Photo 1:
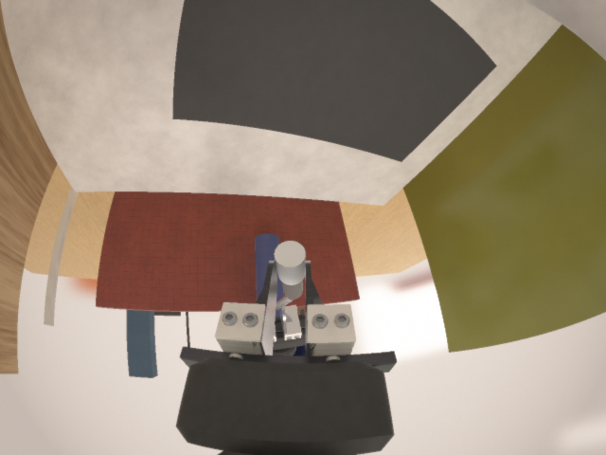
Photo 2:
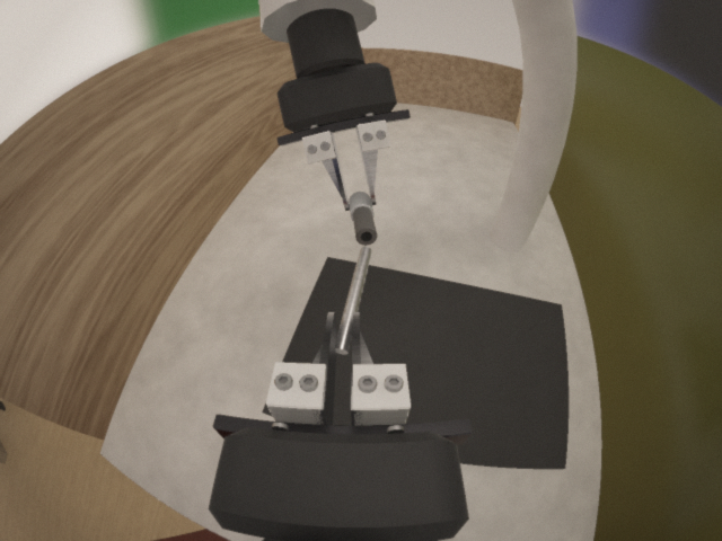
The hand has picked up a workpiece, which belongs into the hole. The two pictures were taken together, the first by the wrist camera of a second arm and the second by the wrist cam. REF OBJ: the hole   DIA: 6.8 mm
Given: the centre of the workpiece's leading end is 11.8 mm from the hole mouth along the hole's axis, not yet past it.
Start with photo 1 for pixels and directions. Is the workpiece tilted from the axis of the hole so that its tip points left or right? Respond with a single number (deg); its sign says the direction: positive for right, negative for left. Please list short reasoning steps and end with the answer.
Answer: Tip at (291, 296)
50 mm back along its center line: (276, 306)
If it were straight, that would be at (294, 316)
The difference has a component of 16.1 px left
At about 1.11 px/mm, that's 16.1 / 1.11 = 14.5 mm
Its rear end leans asin(14.5 / 50) = 17° that way, so its tip points right
Answer: 17

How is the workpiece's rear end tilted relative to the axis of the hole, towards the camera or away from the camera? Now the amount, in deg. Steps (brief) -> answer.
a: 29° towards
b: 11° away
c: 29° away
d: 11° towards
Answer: Tip at (291, 296)
50 mm back along its center line: (276, 306)
If it were straight, that would be at (294, 316)
The difference has a component of 10.3 px away from the camera
At about 1.04 px/mm, that's 10.3 / 1.04 = 9.9 mm
Its rear end leans asin(9.9 / 50) = 11° that way, so its tip points towards the camera
Answer: b
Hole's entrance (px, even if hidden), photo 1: (293, 290)
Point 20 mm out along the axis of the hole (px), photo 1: (294, 301)
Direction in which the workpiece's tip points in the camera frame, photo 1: [0.31, -0.43, -0.85]
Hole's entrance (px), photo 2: (366, 236)
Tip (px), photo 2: (366, 250)
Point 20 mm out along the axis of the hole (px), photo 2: (370, 257)
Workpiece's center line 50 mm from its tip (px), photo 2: (345, 332)
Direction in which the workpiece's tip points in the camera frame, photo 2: [0.19, -0.79, 0.59]
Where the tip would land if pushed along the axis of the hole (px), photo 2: (364, 238)
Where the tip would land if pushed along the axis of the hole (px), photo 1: (290, 289)

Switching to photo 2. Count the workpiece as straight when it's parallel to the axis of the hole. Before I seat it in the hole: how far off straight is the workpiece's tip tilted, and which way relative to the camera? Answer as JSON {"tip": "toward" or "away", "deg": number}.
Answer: {"tip": "toward", "deg": 10}

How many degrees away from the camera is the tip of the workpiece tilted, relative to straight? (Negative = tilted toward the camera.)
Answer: -10°
